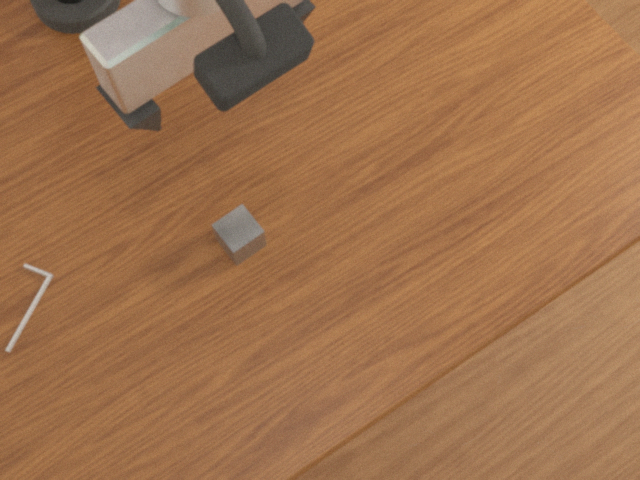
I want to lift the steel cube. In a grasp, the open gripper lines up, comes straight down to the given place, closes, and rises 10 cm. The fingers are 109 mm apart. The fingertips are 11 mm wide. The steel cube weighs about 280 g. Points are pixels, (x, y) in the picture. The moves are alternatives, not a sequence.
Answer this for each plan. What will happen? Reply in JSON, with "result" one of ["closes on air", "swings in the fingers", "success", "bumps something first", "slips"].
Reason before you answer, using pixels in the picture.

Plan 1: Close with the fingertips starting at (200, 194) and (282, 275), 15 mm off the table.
Way in: clear.
The fingers overlap it by 18 mm from their tips.
Width at the pads: 33 mm
Once gripped, the pads press on it about 5° from head-on.
Weight: about 280 g
Center of mass: (239, 235), 2 mm horizontally from the middle of where it's gripped
The pads can hold that.
Answer: {"result": "success"}

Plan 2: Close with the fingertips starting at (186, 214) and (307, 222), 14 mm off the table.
Way in: clear.
The fingers overlap it by 19 mm from their tips.
They meet a corner or a slope.
That's too steep for friction to hold.
Answer: {"result": "slips"}

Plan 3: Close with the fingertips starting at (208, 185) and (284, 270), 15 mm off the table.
Way in: clear.
The fingers overlap it by 18 mm from their tips.
Width at the pads: 33 mm
Once gripped, the pads press on it head-on.
Weight: about 280 g
Center of mass: (239, 235), 9 mm horizontally from the middle of where it's gripped
The pads can hold that.
Answer: {"result": "success"}

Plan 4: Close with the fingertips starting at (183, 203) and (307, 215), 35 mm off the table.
Way in: clear.
Between the pads: nothing. They close 2 mm short of it.
Answer: {"result": "closes on air"}

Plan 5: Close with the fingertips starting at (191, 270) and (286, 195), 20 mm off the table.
Way in: clear.
The fingers overlap it by 13 mm from their tips.
Width at the pads: 33 mm
Once gripped, the pads press on it head-on.
Weight: about 280 g
Center of mass: (239, 235), 1 mm horizontally from the middle of where it's gripped
The pads can hold that.
Answer: {"result": "success"}

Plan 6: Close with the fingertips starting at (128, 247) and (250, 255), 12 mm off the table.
Way in: a finger hits the steel cube at (250, 241).
Answer: {"result": "bumps something first"}
